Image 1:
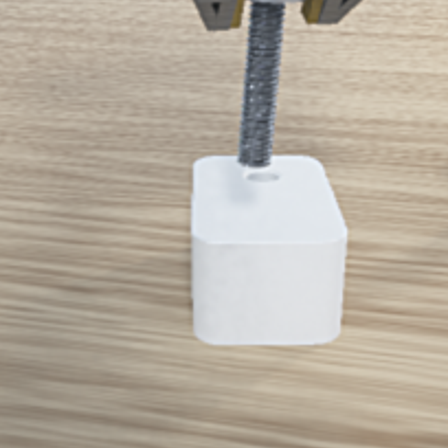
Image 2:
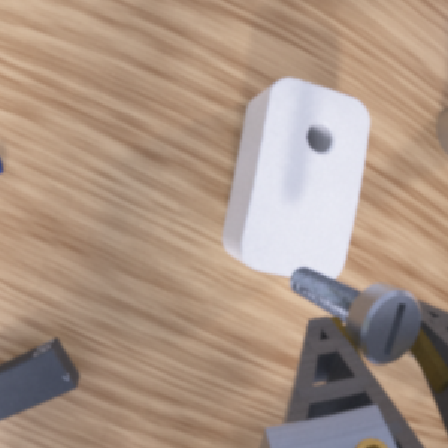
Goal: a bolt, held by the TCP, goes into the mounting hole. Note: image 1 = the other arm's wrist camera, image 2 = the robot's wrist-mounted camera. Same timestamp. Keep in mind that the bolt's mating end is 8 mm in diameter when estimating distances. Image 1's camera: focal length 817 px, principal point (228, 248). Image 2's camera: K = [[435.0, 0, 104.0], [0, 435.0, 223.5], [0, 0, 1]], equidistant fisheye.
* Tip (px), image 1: (253, 163)
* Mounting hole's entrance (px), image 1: (262, 174)
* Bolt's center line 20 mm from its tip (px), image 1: (261, 74)
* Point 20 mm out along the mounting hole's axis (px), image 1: (263, 104)
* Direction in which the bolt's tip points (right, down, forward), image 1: [-0.07, 0.90, 0.44]
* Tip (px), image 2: (301, 280)
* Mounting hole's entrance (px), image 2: (320, 138)
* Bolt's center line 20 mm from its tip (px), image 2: (337, 299)
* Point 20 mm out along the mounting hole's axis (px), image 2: (350, 130)
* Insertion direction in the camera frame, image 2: [0.05, -0.08, 1.00]
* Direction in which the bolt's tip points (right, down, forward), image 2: [-0.01, -0.10, 0.99]
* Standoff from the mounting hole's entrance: 18.6 mm
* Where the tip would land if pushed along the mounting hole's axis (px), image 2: (279, 268)
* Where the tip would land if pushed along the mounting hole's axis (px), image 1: (252, 239)
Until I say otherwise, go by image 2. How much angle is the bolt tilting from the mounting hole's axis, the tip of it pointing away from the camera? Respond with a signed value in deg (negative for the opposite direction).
-3.5
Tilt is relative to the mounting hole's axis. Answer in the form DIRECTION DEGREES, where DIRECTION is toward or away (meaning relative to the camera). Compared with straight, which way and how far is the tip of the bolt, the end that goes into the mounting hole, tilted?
toward 3.5
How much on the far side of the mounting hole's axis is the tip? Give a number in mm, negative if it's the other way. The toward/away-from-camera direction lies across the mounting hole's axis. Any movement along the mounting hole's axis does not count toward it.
-11.5
